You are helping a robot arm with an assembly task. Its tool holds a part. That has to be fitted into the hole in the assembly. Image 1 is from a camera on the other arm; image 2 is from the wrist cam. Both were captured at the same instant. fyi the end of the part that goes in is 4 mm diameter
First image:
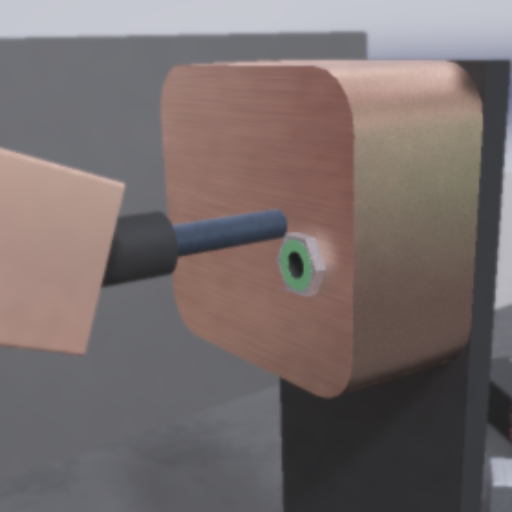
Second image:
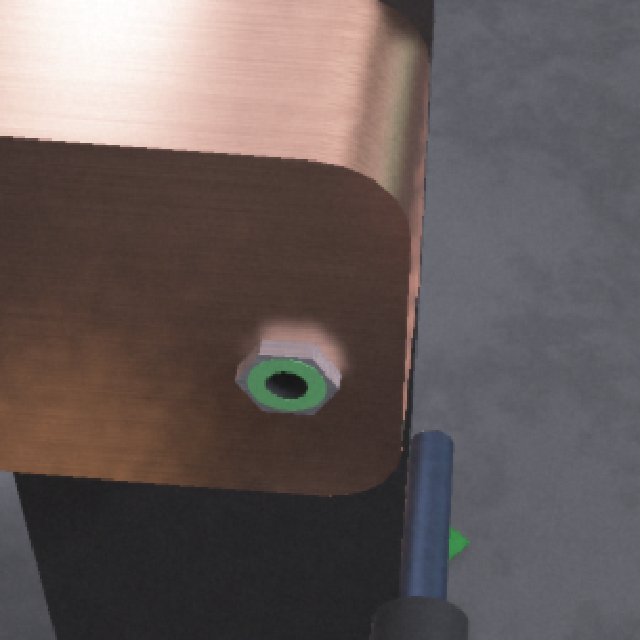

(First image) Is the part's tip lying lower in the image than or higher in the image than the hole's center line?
higher
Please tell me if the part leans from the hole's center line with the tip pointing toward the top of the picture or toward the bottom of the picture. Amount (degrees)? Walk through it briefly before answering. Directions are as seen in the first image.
Tip at (281, 223)
20 mm back along its center line: (147, 245)
If it were straight, that would be at (146, 245)
The difference has a component of 0.7 px toward the bottom of the picture
At about 8.44 px/mm, that's 0.7 / 8.44 = 0.1 mm
Its tail end leans asin(0.1 / 20) = 0° that way
Final answer: 0°
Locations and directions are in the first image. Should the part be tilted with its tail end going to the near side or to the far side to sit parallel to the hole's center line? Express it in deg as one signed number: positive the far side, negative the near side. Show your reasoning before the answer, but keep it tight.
If it were straight, the part would be seen about 56° from end-on
It's seen about 55° from end-on
Its tail end leans 56 - 55 = 1° to the near side, so its tip points to the far side
Final answer: 1
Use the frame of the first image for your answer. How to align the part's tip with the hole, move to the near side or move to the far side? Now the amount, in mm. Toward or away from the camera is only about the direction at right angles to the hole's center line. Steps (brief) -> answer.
The first image: tip at (281, 223), hole at (295, 265)
The second image: tip at (432, 439), hole at (286, 385)
Let g be the gap along the axis, d the offset away from the first image's camera, and s the offset downward in the first image
s ≈ -6.3 mm
In the first image it looks 0.8 mm out along the axis: 0.82 g + 0.57 d + 0.02 s = 0.8
In the second image it looks 13.8 mm across the axis (right is positive): -0.92 d + 0.4 s = 13.8
Solving: g = 13.5 mm, d = -17.7 mm
Final answer: 17.7 mm to the far side
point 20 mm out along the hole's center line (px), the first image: (185, 286)
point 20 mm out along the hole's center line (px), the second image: (254, 557)
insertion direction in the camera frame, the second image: [0.05, -0.65, 0.76]
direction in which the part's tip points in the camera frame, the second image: [0.03, -0.65, 0.75]
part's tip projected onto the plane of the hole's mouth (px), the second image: (441, 327)
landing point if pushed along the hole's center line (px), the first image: (358, 210)
